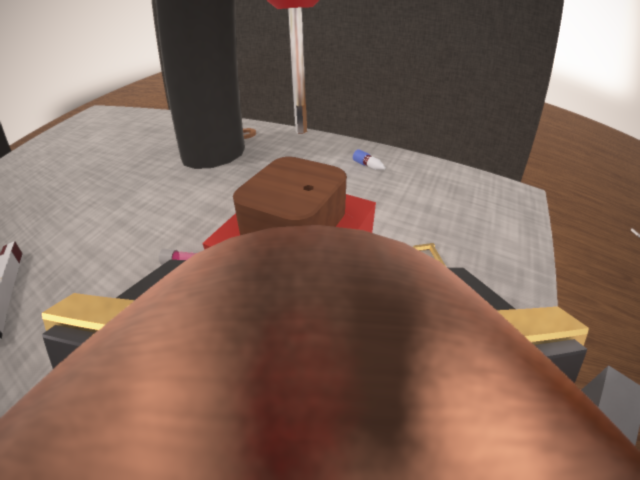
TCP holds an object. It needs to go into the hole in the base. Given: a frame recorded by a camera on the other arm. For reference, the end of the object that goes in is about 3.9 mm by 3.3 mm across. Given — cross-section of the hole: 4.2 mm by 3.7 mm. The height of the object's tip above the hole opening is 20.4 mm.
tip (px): (301, 132)
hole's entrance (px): (308, 187)
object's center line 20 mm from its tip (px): (298, 74)
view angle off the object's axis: 69°
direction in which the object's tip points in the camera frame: [0.03, 0.77, 0.64]
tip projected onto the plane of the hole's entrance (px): (303, 184)
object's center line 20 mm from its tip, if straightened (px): (299, 74)
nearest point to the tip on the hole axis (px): (307, 135)
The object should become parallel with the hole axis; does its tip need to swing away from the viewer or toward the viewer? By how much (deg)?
1° away
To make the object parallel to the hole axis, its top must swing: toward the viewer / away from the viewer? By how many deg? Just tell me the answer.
1° toward
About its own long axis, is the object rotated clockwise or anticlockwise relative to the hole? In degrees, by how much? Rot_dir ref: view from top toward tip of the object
Can't tell exactly from this view: probably between 0° and 41° anticlockwise. A closer look or another angle would help.
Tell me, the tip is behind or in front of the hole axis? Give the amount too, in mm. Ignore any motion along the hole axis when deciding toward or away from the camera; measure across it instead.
2.7 mm behind
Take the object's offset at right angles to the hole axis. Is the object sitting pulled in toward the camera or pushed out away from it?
Pushed out away from the camera, 2.7 mm.
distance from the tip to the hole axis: 3.2 mm
